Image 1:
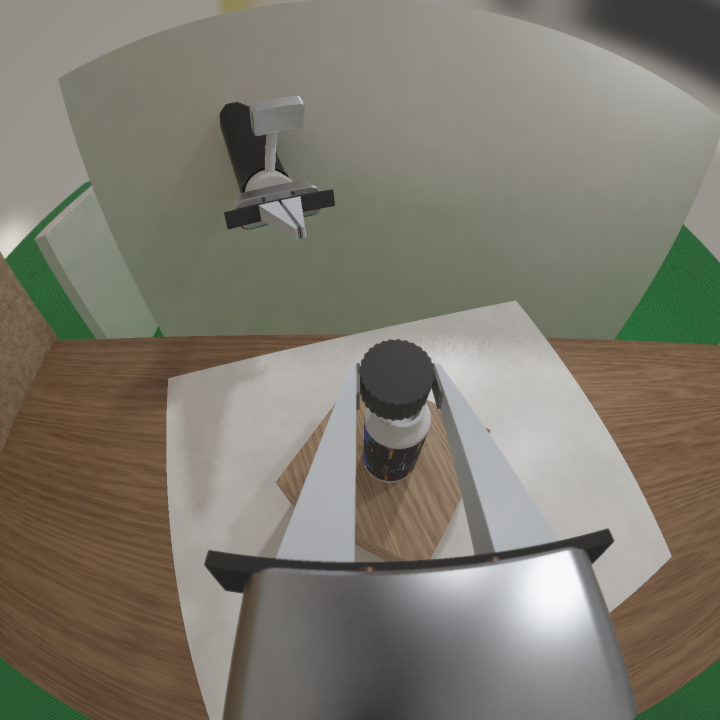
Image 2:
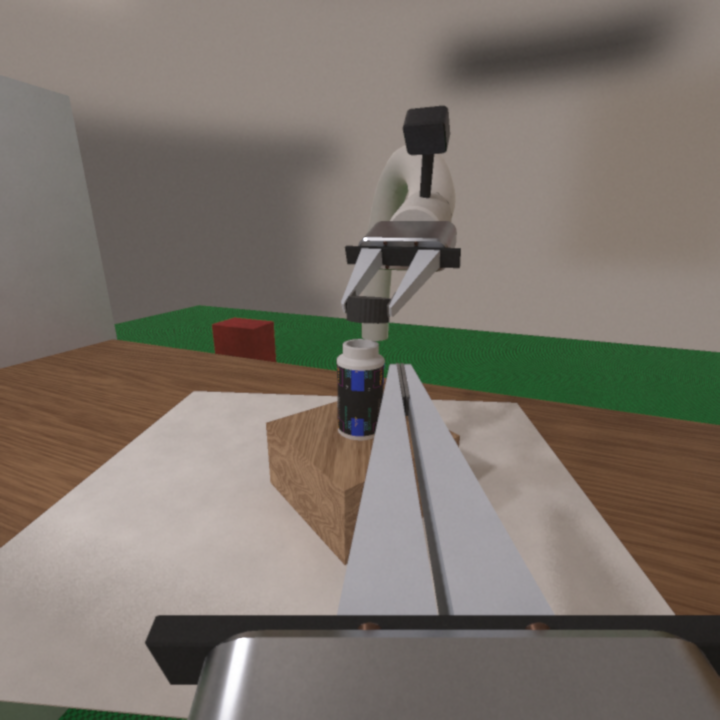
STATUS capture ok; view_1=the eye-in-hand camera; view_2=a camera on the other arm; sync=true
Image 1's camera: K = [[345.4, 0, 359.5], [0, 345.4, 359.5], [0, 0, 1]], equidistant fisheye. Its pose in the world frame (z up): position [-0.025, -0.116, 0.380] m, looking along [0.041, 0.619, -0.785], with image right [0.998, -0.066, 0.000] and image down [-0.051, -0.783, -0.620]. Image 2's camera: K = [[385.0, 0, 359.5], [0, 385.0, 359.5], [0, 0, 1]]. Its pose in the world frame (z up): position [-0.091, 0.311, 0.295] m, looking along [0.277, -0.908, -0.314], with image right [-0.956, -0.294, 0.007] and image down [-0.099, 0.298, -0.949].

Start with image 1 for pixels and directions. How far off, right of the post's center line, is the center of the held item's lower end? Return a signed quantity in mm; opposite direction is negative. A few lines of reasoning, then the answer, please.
Lower end at (394, 388), post at (400, 404)
Gap along the axis ≈ 21.0 mm
Pushed straight on, it lands at (391, 408)
Its miss has a component of 8.1 px left
Scale that way ≈ 1.64 px/mm
Offset = 8.1 / 1.64 = 4.9 mm
=> -4.9

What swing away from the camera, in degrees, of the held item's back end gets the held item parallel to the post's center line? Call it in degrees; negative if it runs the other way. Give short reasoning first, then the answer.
Lower end at (394, 388)
20 mm back along its center line: (397, 370)
If it were straight, that would be at (397, 367)
The difference has a component of 3.5 px toward the camera
At about 1.57 px/mm, that's 3.5 / 1.57 = 2.2 mm
Its back end leans asin(2.2 / 20) = 6° that way, so its lower end points away from the camera
=> 6

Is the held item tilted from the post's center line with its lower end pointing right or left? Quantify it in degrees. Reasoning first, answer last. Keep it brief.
Lower end at (394, 388)
20 mm back along its center line: (397, 370)
If it were straight, that would be at (397, 367)
The difference has a component of 0.7 px right
At about 1.97 px/mm, that's 0.7 / 1.97 = 0.4 mm
Its back end leans asin(0.4 / 20) = 1° that way, so its lower end points left
=> 1° left

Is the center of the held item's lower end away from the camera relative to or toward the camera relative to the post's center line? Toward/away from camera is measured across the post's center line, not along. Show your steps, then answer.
Image 1: lower end at (394, 388), post at (400, 404)
Image 2: lower end at (367, 320), post at (360, 343)
Let g be the gap along the axis, d the offset away from image 1's camera, and s the offset to the right in image 1
s ≈ -4.9 mm
In image 1 it looks 8.0 mm out along the axis: 0.52 g + 0.85 d + 0.02 s = 8.0
In image 2 it looks 20.3 mm out along the axis: 0.96 g - 0.23 d + 0.15 s = 20.3
Solving: g = 21.1 mm, d = -3.4 mm
=> Toward
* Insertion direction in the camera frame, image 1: [0.00, 0.62, 0.78]
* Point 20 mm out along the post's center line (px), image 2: (361, 322)
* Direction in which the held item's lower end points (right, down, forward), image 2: [-0.05, 0.98, 0.22]
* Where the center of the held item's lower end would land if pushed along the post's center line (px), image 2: (367, 343)
